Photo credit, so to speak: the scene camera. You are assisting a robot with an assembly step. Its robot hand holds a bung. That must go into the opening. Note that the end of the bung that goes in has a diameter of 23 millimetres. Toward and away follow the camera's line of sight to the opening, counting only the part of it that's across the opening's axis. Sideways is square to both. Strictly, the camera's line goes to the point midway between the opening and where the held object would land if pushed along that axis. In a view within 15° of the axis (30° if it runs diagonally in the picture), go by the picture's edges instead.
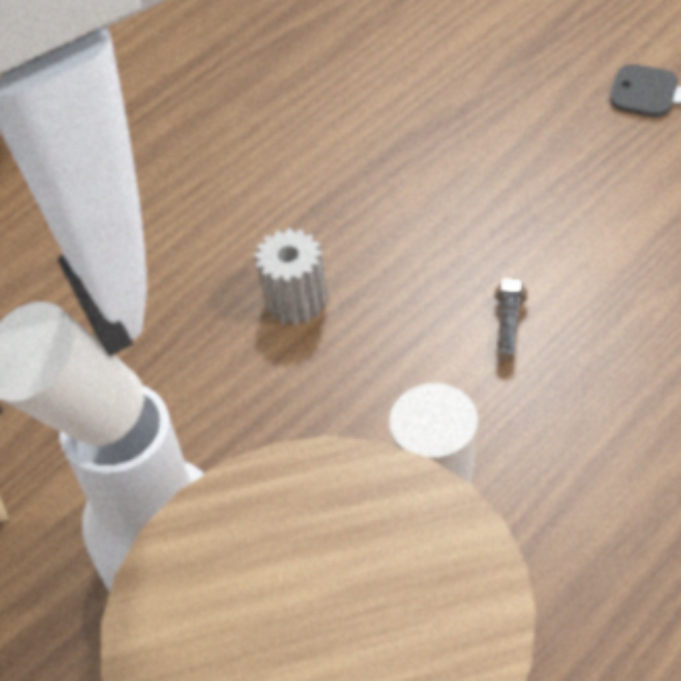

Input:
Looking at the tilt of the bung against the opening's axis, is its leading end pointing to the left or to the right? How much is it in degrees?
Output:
right, 21°

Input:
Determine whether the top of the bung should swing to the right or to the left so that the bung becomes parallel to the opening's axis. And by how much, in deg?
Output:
right, 21°
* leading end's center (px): (106, 406)
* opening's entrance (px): (113, 425)
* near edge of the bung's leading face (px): (119, 438)
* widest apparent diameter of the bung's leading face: 86 px
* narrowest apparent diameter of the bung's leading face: 65 px
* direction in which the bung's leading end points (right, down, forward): [0.33, 0.38, 0.86]
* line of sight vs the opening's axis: 36°
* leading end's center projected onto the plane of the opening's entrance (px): (114, 425)
